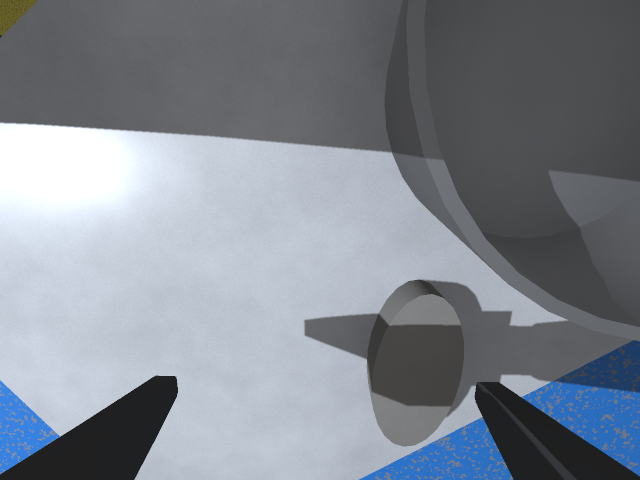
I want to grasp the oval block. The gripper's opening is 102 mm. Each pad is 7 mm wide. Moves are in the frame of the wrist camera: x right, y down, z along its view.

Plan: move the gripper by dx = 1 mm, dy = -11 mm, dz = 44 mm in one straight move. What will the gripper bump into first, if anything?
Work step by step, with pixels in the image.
Path of the gripper's tip: [324, 386] to [325, 320]
Height above the table: 47 mm to 2 mm
After 31 mm, a finger hits the oval block at [441, 332].
Answer: The oval block
